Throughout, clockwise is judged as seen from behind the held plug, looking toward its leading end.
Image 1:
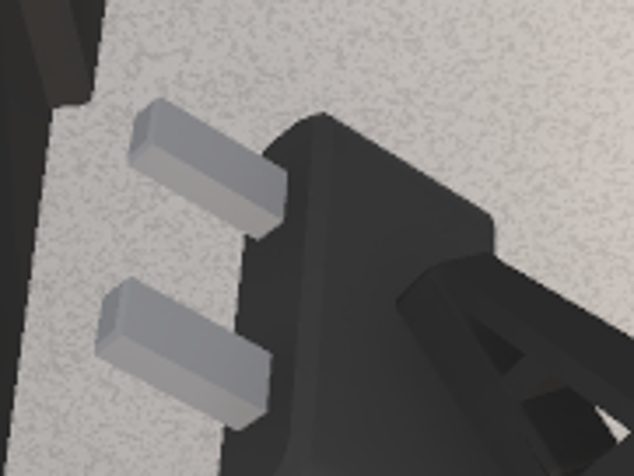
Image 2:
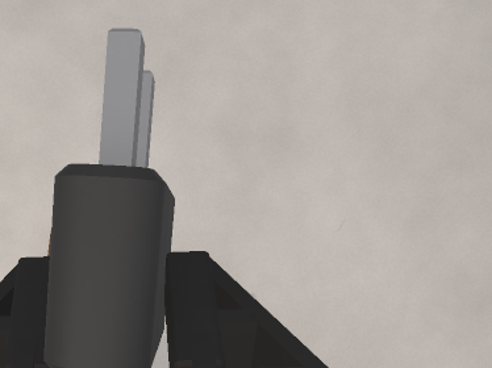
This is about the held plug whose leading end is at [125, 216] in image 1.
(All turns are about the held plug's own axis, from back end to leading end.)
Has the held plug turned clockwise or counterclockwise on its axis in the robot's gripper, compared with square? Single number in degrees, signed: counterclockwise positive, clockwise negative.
+5
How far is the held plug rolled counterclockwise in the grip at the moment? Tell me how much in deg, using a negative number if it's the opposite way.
+5
